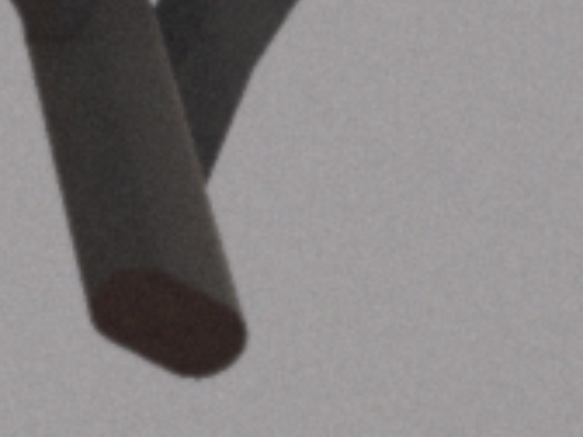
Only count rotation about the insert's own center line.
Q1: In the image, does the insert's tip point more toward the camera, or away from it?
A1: Toward

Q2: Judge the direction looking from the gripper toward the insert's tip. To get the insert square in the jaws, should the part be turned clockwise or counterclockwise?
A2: Counterclockwise

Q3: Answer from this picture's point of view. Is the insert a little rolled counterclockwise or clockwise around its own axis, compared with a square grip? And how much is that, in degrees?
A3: Counterclockwise, 29.1°

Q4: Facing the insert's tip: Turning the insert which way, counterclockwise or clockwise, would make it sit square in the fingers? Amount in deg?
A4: Clockwise, 29.1°
